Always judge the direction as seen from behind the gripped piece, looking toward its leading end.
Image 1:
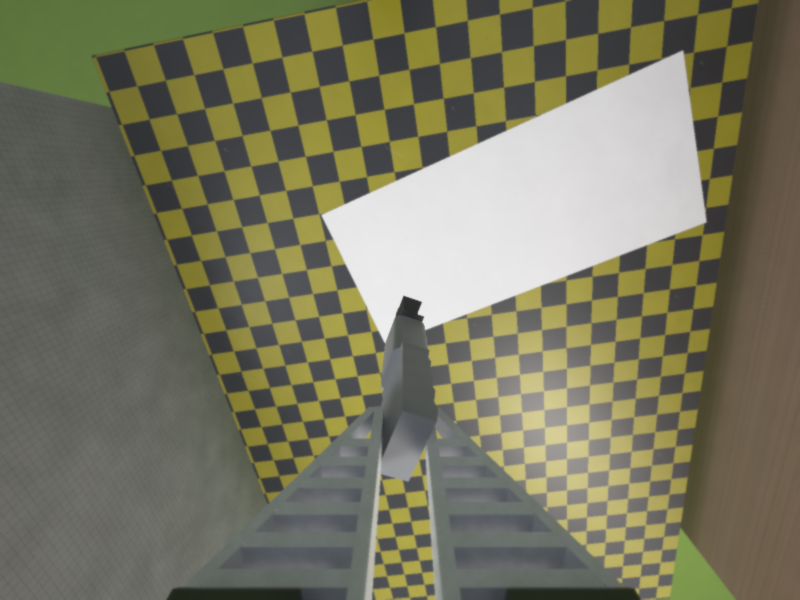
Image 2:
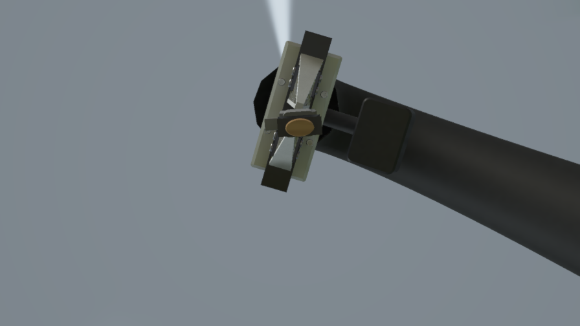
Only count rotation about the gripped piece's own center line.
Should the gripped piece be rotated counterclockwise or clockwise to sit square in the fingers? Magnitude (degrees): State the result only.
Counterclockwise, 20 deg
